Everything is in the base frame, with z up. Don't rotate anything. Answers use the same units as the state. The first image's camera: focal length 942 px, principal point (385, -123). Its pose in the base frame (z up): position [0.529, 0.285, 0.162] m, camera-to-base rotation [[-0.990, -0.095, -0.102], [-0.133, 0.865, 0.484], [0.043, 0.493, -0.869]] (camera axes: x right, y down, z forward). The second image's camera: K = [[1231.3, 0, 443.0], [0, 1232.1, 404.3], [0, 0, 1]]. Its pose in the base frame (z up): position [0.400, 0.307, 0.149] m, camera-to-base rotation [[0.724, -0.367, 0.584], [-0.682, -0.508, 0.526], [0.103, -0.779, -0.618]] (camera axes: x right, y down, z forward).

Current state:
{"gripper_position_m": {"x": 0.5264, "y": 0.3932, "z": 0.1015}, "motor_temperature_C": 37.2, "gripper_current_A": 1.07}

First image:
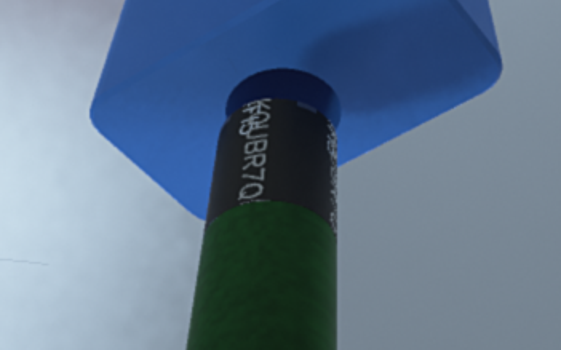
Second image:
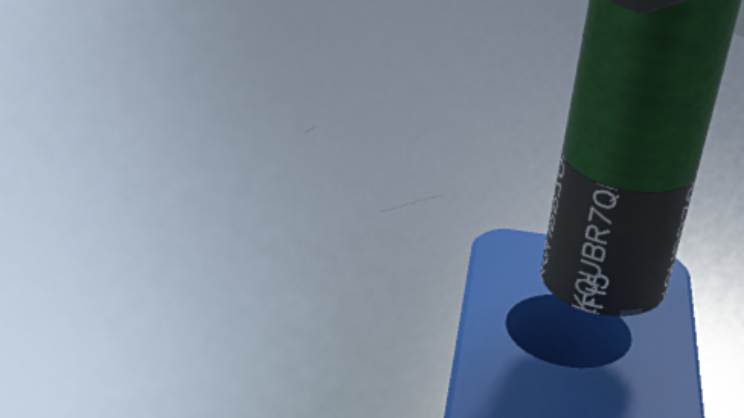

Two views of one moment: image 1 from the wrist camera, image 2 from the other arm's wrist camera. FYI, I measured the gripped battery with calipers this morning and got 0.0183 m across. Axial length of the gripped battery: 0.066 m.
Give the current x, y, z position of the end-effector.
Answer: {"x": 0.5264, "y": 0.3932, "z": 0.1015}
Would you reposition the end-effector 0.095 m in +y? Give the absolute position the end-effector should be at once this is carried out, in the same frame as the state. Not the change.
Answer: {"x": 0.5264, "y": 0.4882, "z": 0.1015}
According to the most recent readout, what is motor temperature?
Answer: 37.2 C
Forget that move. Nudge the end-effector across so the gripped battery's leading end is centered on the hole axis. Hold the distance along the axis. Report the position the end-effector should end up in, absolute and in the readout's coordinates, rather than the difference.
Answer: {"x": 0.5258, "y": 0.3970, "z": 0.1015}
